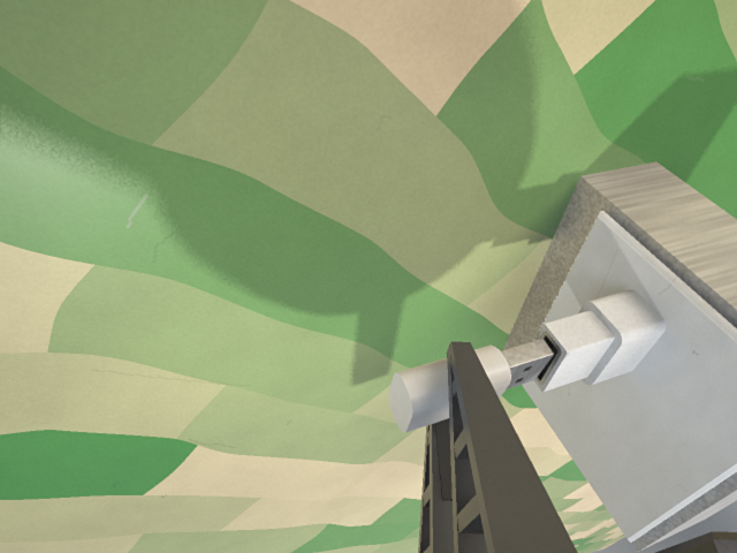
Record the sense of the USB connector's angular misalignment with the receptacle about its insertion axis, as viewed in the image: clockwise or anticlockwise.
clockwise
